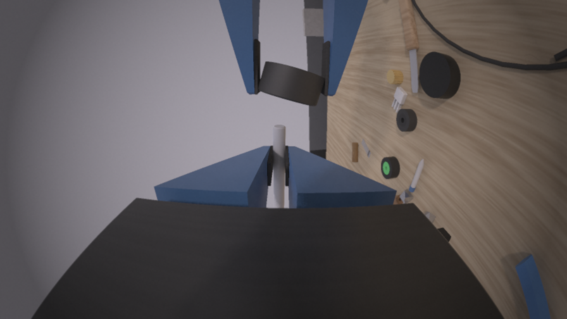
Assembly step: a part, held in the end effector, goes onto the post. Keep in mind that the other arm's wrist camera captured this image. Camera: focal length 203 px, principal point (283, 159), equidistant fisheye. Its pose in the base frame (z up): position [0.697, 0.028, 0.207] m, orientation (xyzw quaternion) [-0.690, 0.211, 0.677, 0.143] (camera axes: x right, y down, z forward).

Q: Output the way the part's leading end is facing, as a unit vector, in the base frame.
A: [-0.74, -0.58, 0.34]
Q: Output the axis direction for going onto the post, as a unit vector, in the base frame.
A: [-0.81, -0.58, 0.08]
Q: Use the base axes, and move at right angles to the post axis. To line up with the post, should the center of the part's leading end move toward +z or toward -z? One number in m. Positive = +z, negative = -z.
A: 0.0044
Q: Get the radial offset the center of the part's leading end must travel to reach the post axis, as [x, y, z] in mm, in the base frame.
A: [1.1, -0.9, 4.4]
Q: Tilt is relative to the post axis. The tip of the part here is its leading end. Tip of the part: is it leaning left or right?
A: Left.
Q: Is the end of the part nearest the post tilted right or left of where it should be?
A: left
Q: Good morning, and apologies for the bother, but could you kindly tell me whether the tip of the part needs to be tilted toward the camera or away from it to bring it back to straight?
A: Away
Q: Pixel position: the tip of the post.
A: (279, 126)
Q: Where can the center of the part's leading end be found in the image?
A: (287, 97)
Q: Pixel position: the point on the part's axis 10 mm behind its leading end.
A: (292, 80)
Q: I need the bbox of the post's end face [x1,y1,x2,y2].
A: [274, 124, 284, 127]
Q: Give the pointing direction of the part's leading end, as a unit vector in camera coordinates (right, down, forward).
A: [-0.27, 0.89, 0.36]
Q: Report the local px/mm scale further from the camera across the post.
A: 0.5
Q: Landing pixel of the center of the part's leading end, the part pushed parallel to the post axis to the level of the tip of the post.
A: (286, 125)
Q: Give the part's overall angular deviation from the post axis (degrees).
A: 16
